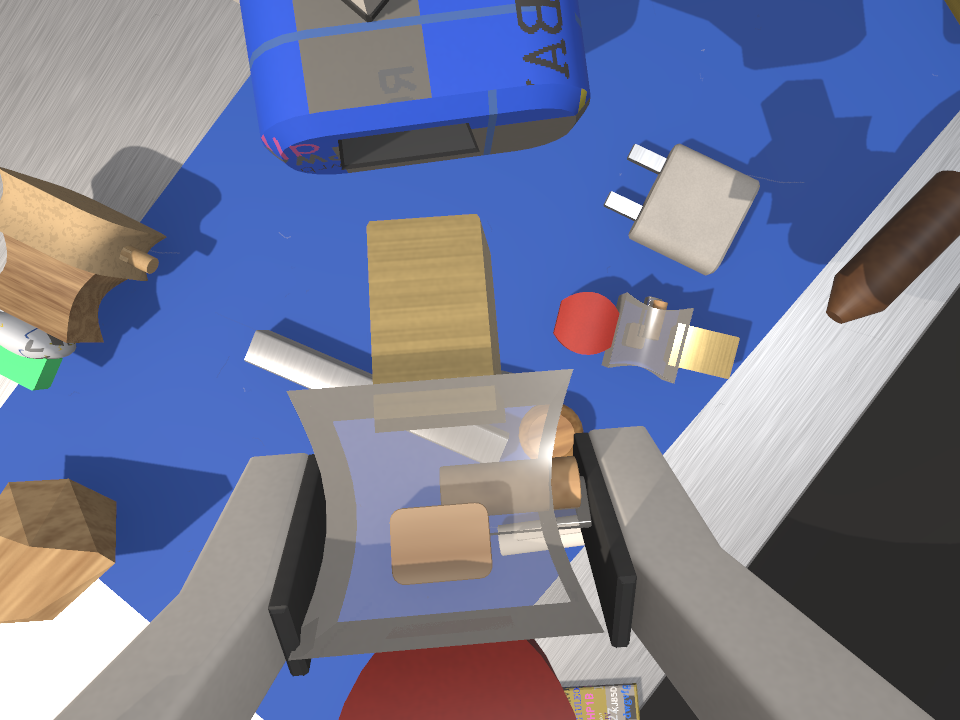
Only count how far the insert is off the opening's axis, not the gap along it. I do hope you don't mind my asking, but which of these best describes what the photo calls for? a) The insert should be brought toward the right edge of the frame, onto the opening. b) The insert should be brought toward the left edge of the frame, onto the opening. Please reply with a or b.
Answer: b

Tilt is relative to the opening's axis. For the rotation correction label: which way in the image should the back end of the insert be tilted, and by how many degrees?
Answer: Right, 4°

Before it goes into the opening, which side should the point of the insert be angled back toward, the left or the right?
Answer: It should be angled back toward the left.

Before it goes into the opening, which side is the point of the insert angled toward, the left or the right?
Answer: It's angled toward the right.

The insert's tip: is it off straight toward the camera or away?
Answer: Away, by 16°.

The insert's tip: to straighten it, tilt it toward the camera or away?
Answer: Toward, by 16°.

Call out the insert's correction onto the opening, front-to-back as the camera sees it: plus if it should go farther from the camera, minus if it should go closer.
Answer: -4.7 mm
